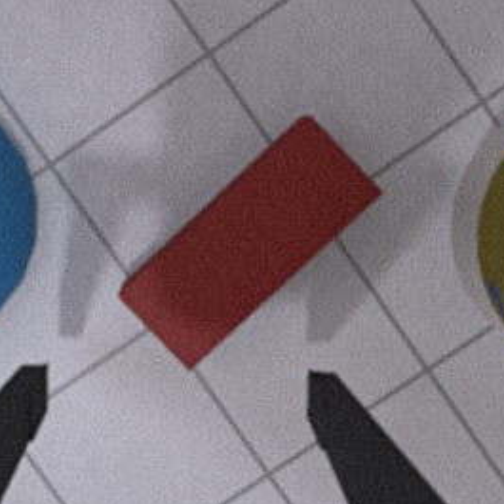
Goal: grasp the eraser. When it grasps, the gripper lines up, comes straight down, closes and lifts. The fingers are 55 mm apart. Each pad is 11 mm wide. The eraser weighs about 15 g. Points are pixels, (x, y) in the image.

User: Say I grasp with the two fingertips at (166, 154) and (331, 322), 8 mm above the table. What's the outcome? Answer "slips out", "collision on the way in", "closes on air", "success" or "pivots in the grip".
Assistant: success
